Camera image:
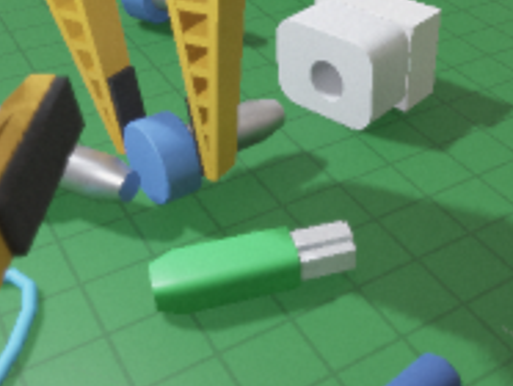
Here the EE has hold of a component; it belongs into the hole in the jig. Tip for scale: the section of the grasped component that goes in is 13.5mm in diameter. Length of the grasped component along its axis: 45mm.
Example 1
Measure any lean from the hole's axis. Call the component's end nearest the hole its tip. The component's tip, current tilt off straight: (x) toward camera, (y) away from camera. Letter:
x
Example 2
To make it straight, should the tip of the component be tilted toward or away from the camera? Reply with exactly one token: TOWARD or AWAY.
AWAY
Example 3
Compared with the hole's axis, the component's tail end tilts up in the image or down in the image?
Up
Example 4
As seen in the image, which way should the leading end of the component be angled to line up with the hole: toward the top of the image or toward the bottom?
top
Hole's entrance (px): (326, 80)
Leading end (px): (277, 112)
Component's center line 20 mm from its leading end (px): (222, 134)
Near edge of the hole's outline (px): (339, 72)
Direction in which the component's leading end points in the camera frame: [0.74, -0.35, 0.58]
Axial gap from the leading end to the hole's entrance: 0.0244 m
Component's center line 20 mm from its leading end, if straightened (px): (231, 140)
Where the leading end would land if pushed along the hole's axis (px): (326, 82)
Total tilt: 11°
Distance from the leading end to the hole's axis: 0.0009 m
